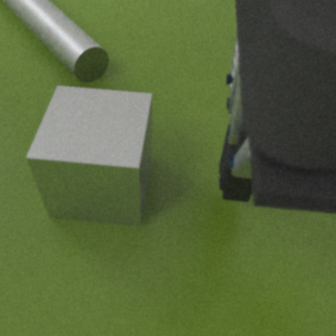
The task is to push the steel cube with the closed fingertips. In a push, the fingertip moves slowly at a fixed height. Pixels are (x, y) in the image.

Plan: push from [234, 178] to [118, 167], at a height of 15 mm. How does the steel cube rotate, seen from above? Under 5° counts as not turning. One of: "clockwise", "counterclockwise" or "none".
none
